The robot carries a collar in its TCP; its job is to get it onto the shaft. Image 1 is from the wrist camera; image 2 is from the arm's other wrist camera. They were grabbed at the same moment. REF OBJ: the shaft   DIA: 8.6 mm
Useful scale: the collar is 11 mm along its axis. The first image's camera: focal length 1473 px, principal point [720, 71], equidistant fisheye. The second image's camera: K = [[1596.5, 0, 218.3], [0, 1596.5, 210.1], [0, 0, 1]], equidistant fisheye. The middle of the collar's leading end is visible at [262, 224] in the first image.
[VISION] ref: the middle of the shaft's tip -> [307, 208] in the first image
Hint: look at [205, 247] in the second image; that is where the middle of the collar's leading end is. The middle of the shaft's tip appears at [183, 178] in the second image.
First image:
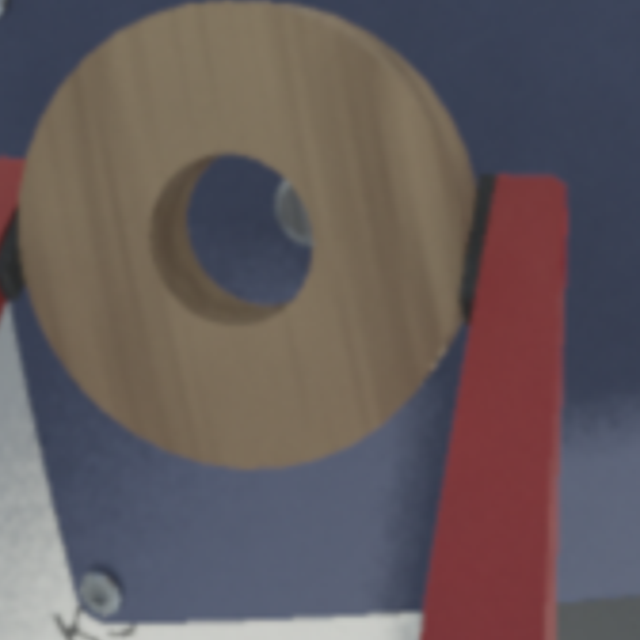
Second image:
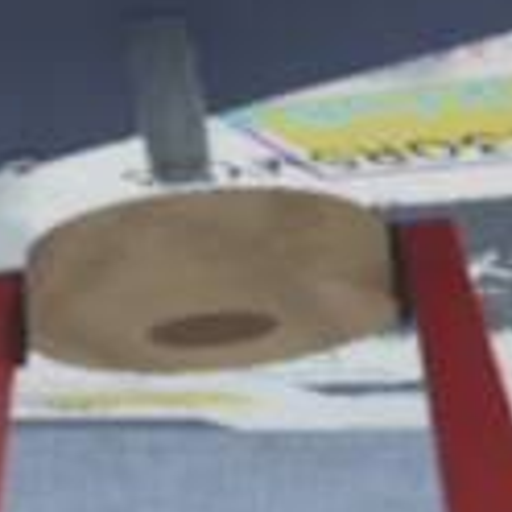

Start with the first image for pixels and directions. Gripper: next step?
Swing the collar's rear end 5° further from the camera, pivoting on its leading end. Then slide it straight on.
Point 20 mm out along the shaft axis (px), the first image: [236, 233]
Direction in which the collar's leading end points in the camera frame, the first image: [-0.01, -0.04, 1.00]
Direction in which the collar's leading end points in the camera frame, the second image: [-0.09, -0.94, 0.32]
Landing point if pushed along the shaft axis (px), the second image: [191, 174]
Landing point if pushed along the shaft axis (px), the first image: [297, 212]
